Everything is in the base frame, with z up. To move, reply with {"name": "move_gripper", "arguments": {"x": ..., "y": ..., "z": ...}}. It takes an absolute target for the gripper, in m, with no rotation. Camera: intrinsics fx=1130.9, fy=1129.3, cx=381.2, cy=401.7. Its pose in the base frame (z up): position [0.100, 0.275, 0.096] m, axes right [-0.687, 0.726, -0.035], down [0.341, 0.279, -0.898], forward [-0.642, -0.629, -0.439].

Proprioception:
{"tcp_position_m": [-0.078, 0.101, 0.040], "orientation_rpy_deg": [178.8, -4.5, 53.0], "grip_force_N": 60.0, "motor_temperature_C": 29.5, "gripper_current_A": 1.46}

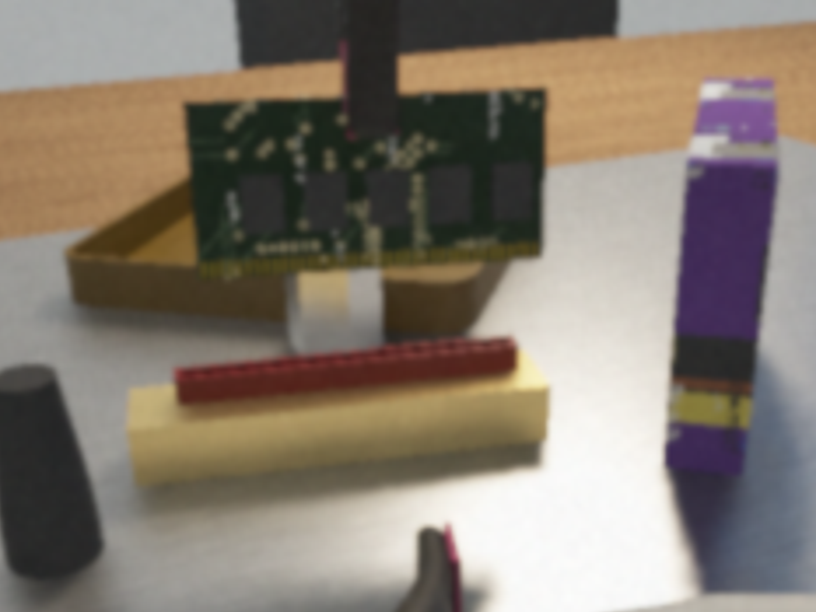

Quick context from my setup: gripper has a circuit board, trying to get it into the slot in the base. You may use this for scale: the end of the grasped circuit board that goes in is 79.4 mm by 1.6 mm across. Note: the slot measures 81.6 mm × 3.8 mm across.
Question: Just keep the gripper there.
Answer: {"name": "move_gripper", "arguments": {"x": -0.078, "y": 0.101, "z": 0.040}}
